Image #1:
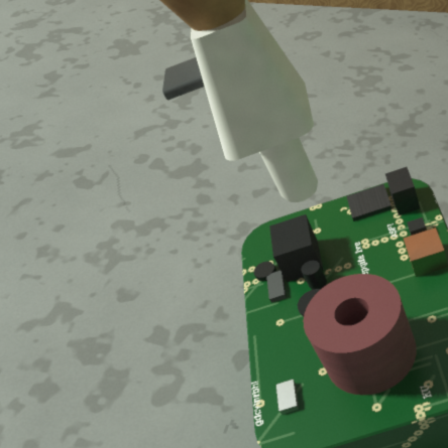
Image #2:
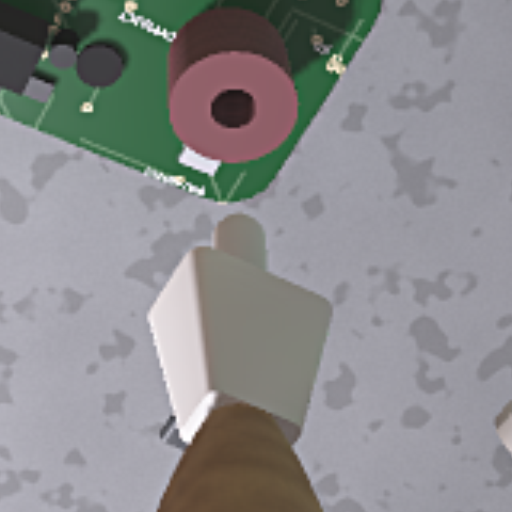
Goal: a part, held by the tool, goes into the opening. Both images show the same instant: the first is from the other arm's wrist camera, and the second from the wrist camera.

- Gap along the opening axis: 28.2 mm
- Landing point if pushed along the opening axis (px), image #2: [224, 103]
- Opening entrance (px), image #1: [351, 311]
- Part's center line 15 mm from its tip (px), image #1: [261, 107]
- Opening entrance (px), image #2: [233, 108]
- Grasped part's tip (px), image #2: [239, 231]
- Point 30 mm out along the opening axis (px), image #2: [251, 247]
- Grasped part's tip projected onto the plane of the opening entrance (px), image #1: [351, 305]
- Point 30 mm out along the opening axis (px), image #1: [297, 189]
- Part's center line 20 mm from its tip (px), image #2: [240, 363]
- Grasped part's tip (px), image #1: [301, 191]
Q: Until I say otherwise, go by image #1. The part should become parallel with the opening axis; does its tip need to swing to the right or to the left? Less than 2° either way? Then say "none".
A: none
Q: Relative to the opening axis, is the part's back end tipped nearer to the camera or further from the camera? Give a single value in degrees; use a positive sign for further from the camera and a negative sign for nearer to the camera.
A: 4
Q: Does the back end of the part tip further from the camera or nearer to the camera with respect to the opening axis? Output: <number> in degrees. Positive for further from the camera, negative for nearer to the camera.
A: 4
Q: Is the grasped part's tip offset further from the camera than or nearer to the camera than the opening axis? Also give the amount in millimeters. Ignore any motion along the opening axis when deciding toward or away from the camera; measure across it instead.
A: 1.5 mm further
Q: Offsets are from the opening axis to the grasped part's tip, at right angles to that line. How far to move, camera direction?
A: 1.5 mm toward the camera.
